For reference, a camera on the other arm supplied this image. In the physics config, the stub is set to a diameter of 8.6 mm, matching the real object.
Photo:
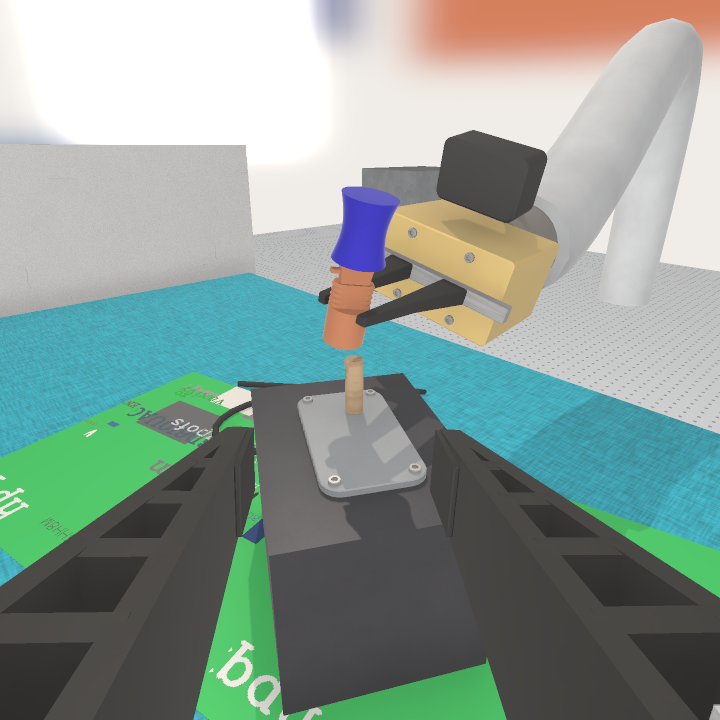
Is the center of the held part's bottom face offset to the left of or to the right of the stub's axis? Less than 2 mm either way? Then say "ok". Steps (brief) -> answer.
Bottom at (342, 339), stub at (354, 358)
Gap along the axis ≈ 10.5 mm
Pushed straight on, it lands at (342, 361)
Its miss has a component of 11.3 px to the left
Scale that way ≈ 2.23 px/mm
Offset = 11.3 / 2.23 = 5.1 mm
Answer: Left

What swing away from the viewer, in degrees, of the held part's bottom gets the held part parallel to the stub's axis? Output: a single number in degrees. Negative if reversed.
-9

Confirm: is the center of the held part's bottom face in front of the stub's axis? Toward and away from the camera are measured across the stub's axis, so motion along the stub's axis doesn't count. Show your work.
Bottom at (342, 339), stub at (354, 358)
Gap along the axis ≈ 10.5 mm
Pushed straight on, it lands at (342, 361)
Its miss has a component of 2.8 px toward the viewer
Scale that way ≈ 0.9 px/mm
Offset = 2.8 / 0.9 = 3.1 mm
Answer: Yes

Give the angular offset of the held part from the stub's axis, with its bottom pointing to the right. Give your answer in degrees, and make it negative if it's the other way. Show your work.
Bottom at (342, 339)
50 mm back along its center line: (364, 229)
If it were straight, that would be at (341, 222)
The difference has a component of 22.6 px to the right
At about 2.57 px/mm, that's 22.6 / 2.57 = 8.8 mm
Its upper end leans asin(8.8 / 50) = 10° that way, so its bottom points to the left
Answer: -10
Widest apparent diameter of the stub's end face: 16 px
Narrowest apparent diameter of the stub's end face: 6 px
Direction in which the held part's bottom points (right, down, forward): [-0.19, 0.82, 0.54]
